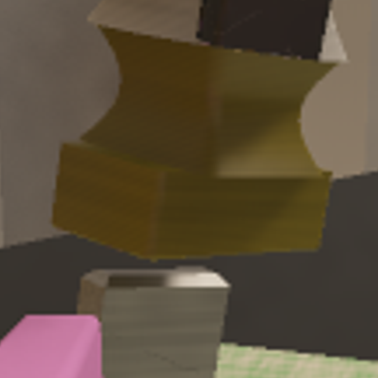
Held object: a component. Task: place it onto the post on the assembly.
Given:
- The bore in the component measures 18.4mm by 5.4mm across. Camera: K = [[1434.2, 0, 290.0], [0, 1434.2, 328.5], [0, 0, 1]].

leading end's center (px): (190, 238)
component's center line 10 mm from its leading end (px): (203, 148)
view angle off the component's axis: 79°
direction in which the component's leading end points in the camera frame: [-0.16, 0.96, 0.23]
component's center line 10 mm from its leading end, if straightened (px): (203, 148)
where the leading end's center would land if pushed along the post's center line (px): (181, 295)
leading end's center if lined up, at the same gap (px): (166, 217)
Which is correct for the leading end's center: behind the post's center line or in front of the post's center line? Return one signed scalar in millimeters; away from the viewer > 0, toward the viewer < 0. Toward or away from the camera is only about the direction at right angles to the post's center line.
-10.6
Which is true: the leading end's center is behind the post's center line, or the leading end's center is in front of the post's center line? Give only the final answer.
in front
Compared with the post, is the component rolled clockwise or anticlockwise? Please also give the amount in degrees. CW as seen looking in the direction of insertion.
10° anticlockwise
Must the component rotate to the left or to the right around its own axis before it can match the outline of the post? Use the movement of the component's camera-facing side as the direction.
left
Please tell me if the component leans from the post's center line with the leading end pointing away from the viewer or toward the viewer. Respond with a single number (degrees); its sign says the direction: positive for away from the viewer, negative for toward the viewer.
0
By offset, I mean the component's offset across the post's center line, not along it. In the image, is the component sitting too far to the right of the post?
Yes
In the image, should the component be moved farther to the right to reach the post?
No
